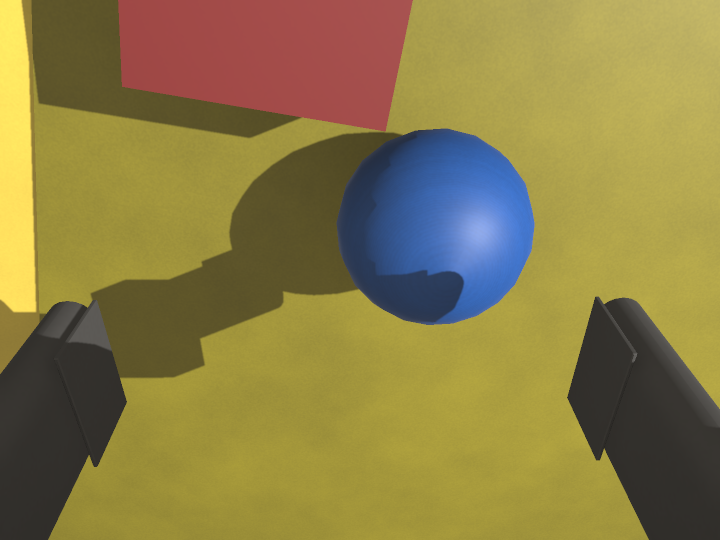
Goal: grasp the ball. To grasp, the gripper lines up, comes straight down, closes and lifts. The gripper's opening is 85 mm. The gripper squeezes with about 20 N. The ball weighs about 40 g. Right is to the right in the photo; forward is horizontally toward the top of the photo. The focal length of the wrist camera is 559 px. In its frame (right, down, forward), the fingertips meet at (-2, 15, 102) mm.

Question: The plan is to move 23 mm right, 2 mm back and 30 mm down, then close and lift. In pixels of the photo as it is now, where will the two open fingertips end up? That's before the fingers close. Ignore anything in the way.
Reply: (260, 272) and (629, 270)

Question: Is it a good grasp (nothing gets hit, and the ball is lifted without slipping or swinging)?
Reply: No

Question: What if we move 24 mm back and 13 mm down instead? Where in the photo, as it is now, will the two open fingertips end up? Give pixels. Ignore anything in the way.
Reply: (158, 398) and (537, 395)

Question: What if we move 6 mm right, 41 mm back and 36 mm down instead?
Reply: (218, 380) and (526, 377)
